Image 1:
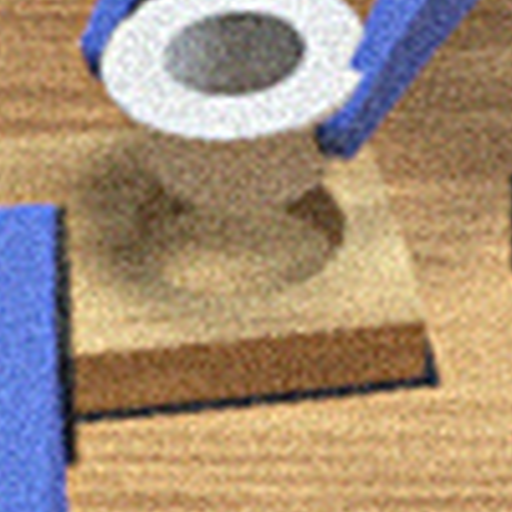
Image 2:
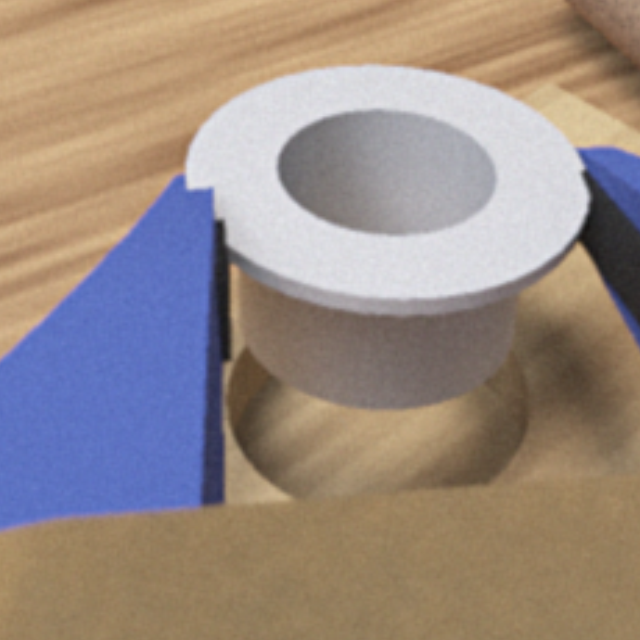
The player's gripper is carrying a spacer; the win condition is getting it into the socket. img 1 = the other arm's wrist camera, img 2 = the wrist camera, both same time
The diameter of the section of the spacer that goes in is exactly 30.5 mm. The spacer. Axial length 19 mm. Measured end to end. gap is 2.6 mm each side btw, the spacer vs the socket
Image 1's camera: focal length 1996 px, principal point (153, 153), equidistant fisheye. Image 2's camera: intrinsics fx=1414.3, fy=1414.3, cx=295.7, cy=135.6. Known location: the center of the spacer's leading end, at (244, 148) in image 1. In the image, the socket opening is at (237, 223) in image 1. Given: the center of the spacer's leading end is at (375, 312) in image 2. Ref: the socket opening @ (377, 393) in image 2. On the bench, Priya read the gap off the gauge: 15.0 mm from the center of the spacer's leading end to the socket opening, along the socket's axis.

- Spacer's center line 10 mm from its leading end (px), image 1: (239, 99)
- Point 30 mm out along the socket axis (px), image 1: (238, 76)
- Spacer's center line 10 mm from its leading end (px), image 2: (381, 240)
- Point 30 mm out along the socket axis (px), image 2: (378, 199)
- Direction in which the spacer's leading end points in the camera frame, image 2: [-0.03, 0.83, 0.55]
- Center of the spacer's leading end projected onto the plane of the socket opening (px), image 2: (375, 403)
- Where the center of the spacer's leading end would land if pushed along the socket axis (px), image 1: (244, 219)
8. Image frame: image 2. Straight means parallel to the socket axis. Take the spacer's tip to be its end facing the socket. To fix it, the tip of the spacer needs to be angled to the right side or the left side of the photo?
It needs to be angled to the right side.
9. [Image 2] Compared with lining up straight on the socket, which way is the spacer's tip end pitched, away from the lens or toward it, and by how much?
Toward the lens, 4°
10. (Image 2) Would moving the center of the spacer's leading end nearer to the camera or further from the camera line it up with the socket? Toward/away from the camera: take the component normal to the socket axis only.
Further
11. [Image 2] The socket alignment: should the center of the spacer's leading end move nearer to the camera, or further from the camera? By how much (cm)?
0.15 cm further
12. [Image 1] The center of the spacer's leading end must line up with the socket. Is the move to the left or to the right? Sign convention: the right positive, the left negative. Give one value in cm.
-0.11
